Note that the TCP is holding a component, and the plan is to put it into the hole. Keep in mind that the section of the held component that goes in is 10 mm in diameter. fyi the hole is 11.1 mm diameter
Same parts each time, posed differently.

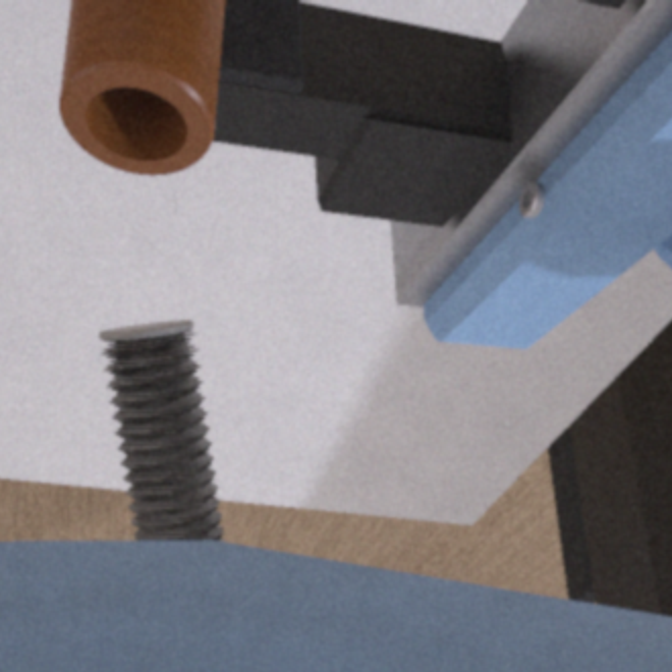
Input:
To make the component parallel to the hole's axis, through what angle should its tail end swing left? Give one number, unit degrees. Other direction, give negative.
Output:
16
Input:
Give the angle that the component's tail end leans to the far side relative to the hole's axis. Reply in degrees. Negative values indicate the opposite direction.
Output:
30
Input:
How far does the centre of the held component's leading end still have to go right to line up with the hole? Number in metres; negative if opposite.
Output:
-0.0029
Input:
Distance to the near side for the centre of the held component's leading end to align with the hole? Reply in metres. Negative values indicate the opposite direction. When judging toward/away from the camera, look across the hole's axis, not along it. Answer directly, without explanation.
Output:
-0.0049

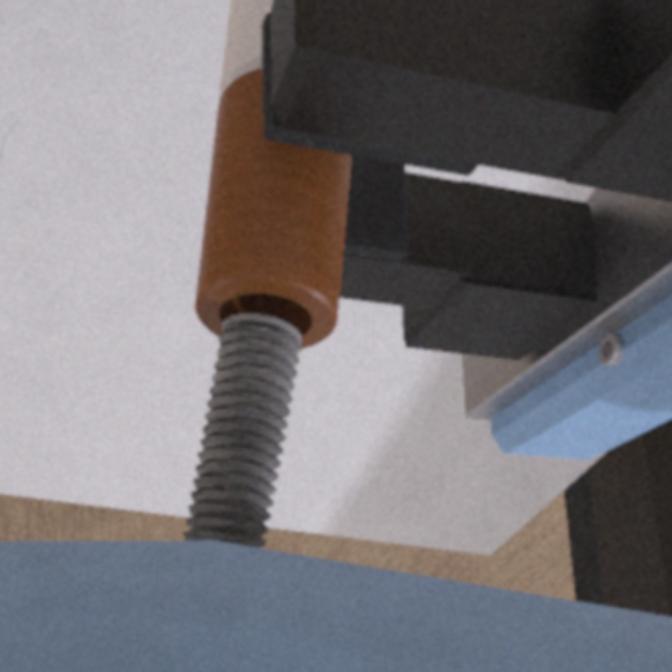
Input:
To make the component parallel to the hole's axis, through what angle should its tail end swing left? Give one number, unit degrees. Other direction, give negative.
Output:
-4
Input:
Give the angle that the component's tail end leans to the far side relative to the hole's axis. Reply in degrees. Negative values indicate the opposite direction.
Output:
4
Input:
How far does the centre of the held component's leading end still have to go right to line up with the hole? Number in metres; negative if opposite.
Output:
0.0002
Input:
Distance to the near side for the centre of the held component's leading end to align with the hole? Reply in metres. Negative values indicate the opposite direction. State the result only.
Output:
0.0018

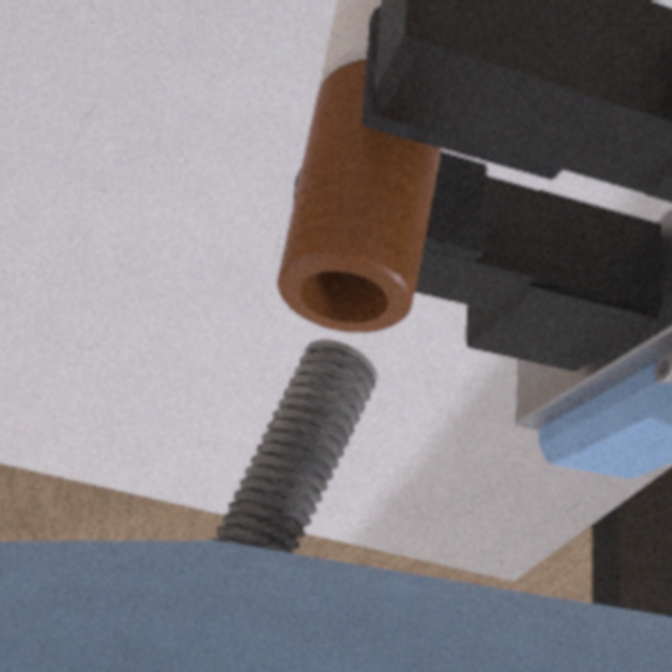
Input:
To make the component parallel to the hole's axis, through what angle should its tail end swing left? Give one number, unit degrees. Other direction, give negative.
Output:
-14
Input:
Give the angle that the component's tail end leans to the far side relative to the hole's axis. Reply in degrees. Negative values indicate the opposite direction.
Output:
-1
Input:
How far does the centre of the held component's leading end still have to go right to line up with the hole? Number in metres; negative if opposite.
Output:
-0.0014
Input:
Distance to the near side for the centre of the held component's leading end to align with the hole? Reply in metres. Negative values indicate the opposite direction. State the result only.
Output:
0.0020

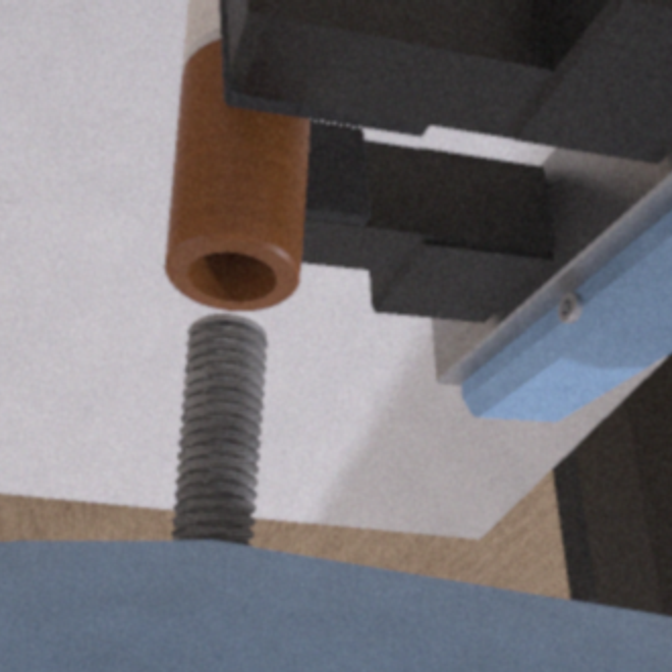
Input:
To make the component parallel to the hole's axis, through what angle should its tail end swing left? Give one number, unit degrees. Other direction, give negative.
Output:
0
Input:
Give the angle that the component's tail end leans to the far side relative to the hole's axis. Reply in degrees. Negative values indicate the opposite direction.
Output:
0
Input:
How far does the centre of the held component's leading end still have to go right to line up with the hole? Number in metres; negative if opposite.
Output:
0.0000
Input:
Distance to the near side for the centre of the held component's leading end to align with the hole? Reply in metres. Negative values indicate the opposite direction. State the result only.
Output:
0.0000

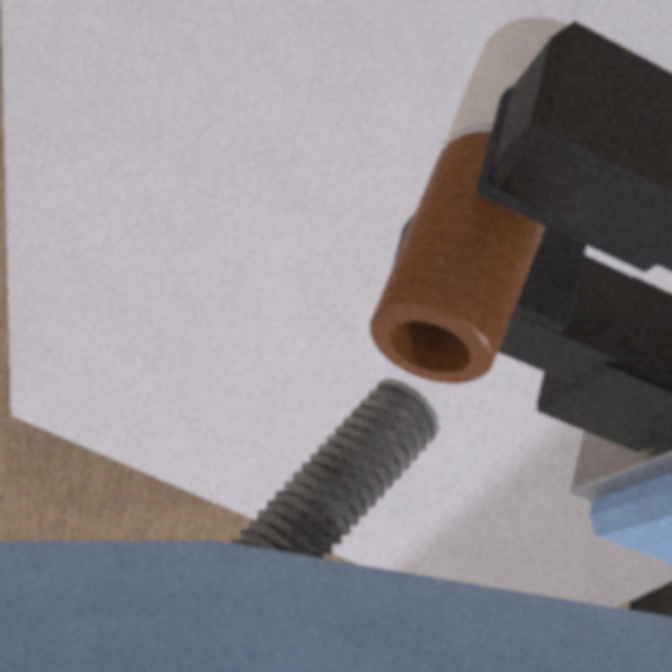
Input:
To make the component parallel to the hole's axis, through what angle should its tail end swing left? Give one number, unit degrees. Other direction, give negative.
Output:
-19
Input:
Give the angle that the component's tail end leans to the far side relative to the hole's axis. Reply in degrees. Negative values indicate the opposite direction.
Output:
-2
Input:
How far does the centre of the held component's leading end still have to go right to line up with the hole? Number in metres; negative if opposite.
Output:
-0.0004
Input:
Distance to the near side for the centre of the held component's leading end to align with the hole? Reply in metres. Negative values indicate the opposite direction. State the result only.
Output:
-0.0037

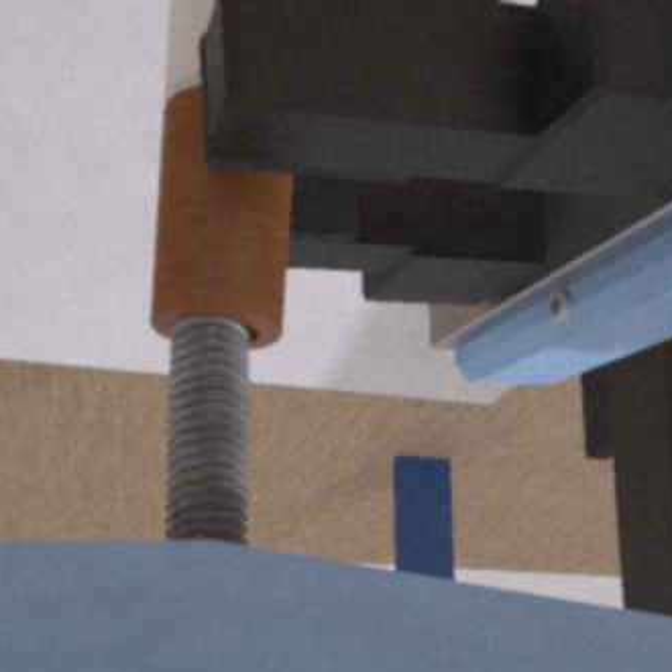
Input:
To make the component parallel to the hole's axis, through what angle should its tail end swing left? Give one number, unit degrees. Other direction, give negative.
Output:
2
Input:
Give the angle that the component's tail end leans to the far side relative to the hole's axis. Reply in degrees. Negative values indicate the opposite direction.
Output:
-13
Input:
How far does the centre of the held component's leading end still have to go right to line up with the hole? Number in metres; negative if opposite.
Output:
0.0008
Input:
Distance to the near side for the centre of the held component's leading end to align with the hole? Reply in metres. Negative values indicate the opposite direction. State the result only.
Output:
-0.0027

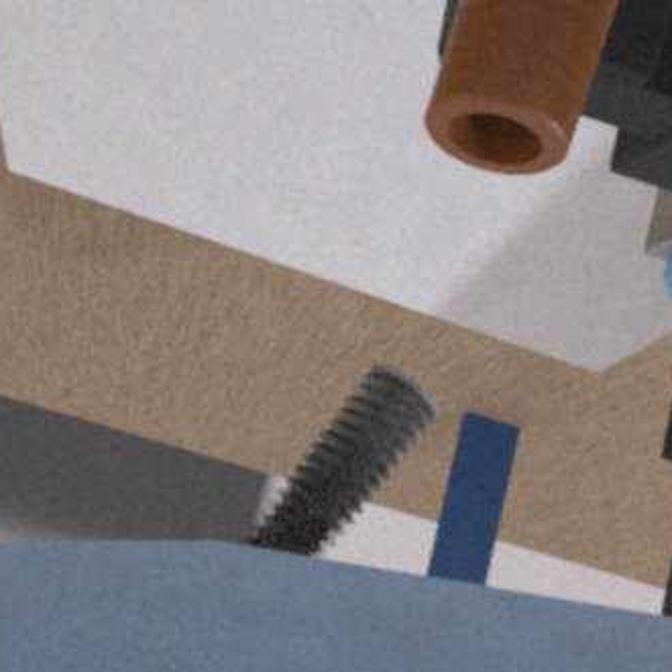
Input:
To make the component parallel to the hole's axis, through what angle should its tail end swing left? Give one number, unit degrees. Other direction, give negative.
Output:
-21
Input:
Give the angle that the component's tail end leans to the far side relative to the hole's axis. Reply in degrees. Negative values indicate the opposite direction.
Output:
-4
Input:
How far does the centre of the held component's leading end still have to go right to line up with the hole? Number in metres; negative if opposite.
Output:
0.0008
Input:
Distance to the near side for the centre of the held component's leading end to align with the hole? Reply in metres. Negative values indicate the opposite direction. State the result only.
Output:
-0.0047

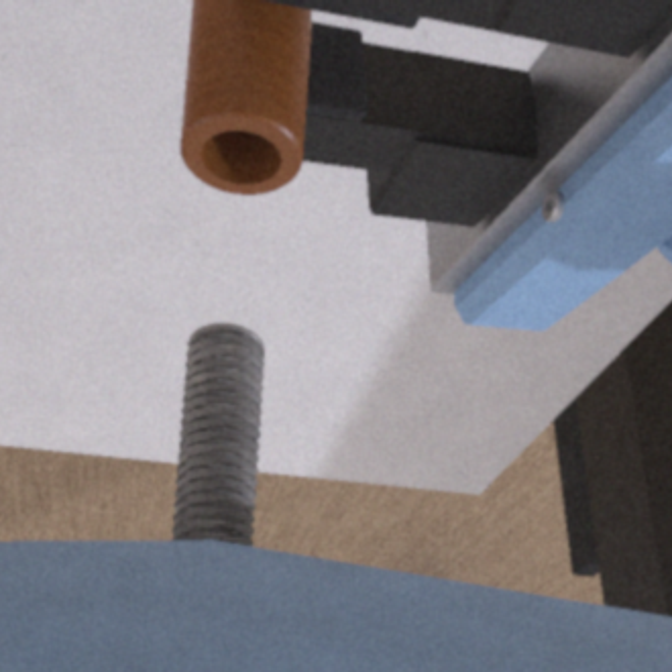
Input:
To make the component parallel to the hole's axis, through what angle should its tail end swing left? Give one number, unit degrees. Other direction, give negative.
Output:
0
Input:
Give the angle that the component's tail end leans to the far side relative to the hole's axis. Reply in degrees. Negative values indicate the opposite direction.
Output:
-8
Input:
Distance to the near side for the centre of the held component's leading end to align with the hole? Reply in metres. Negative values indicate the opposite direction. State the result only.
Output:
-0.0047
